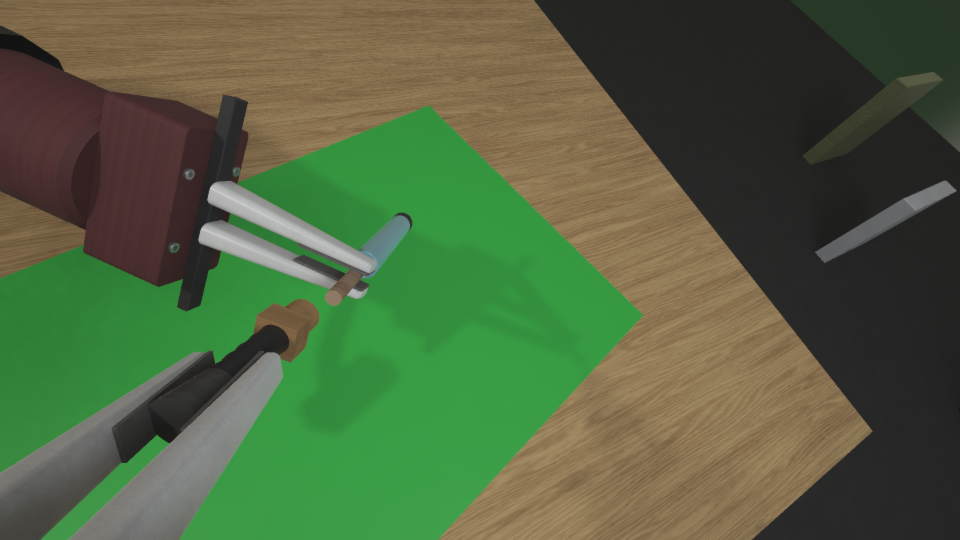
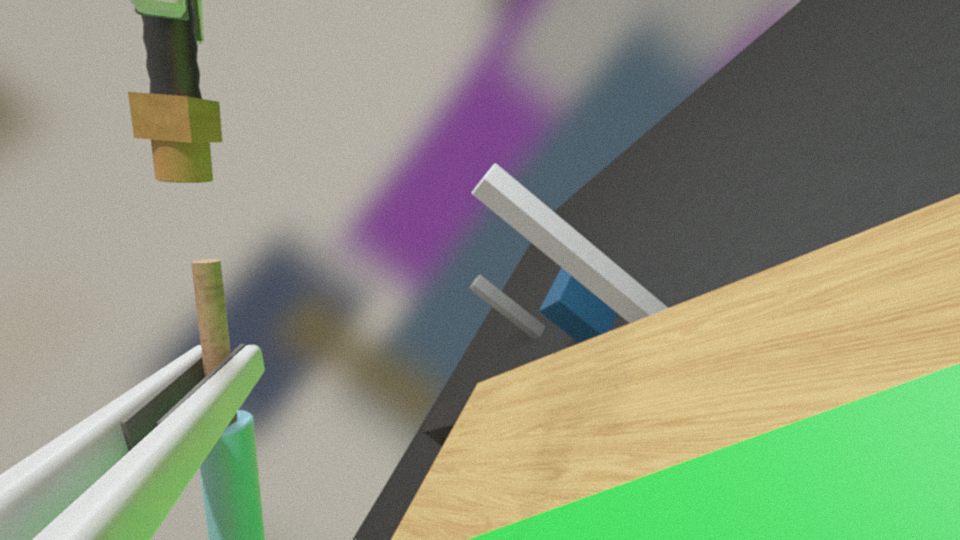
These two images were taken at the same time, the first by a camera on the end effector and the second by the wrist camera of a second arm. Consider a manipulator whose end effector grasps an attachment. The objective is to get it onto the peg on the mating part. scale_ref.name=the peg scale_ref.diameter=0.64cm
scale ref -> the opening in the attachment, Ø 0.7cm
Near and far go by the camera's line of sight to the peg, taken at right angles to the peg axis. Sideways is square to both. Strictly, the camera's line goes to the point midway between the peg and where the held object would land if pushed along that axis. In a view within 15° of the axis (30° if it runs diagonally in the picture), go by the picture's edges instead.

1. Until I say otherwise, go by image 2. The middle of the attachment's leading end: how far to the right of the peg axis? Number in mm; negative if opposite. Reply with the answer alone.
-2

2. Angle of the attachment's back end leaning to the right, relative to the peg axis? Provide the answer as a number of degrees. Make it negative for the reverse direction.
1

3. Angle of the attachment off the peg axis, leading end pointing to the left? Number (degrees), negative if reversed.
1

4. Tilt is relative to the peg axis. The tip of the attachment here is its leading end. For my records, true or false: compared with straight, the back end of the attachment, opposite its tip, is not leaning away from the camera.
True

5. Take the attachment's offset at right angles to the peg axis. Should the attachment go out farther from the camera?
Yes

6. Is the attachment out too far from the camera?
No
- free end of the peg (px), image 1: [333, 298]
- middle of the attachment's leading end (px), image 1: [304, 313]
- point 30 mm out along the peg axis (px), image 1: [303, 331]
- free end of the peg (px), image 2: [206, 261]
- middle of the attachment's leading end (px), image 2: [185, 180]
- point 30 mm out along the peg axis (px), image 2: [192, 137]
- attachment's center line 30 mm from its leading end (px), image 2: [170, 40]
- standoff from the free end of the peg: 20 mm
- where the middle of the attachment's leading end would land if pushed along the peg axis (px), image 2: [195, 263]
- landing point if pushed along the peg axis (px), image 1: [324, 293]

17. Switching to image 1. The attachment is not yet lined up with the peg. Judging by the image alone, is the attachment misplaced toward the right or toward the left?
Toward the left
